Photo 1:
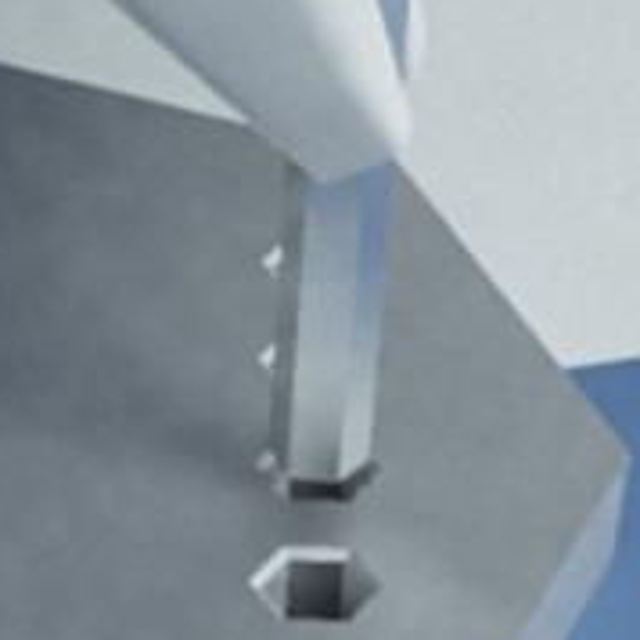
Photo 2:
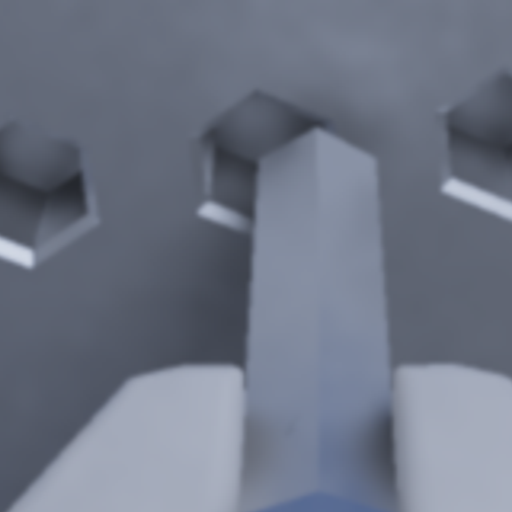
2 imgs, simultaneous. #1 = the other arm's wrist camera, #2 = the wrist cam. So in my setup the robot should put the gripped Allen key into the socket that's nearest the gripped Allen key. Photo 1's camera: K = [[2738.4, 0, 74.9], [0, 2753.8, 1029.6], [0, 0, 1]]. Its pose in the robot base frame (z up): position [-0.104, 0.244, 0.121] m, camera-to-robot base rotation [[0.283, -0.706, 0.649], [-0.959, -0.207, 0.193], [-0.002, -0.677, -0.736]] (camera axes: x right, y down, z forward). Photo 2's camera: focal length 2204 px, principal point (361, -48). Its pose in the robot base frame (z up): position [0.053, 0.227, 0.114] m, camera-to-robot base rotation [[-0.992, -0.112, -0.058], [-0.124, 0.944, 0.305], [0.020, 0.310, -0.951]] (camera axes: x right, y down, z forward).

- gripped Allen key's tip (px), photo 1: (317, 458)
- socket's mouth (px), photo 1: (318, 467)
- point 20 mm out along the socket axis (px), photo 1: (338, 204)
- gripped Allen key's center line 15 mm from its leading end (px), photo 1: (332, 260)
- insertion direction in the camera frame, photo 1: [0.00, 0.68, 0.74]
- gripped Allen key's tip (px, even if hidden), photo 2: (317, 186)
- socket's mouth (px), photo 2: (265, 167)
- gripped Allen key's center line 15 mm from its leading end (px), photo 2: (318, 326)
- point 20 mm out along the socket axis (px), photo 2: (256, 355)
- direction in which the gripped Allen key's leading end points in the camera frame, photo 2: [-0.02, -0.31, 0.95]
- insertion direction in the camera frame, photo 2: [-0.02, -0.31, 0.95]
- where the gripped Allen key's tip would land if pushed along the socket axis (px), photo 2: (317, 165)
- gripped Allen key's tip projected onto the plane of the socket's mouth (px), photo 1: (315, 490)

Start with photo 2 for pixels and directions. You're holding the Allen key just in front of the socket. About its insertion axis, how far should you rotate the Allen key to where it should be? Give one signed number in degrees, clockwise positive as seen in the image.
-5.7°
